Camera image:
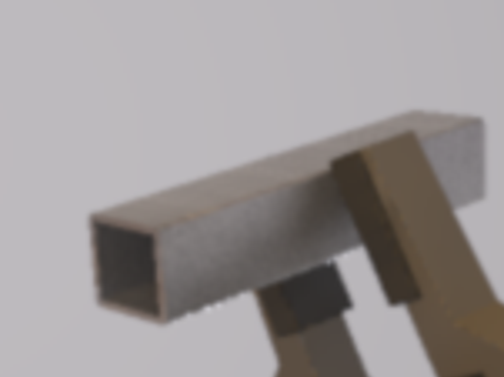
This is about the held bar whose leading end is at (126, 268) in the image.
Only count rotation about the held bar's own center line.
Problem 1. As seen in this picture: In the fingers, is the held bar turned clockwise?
Yes
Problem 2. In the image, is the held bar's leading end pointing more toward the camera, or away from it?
Toward
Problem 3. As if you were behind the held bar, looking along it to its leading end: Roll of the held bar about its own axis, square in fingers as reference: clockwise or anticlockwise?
Anticlockwise
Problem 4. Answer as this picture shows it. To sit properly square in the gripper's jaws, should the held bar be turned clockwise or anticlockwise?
Anticlockwise
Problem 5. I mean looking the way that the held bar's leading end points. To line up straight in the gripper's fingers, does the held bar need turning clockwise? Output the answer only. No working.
Yes
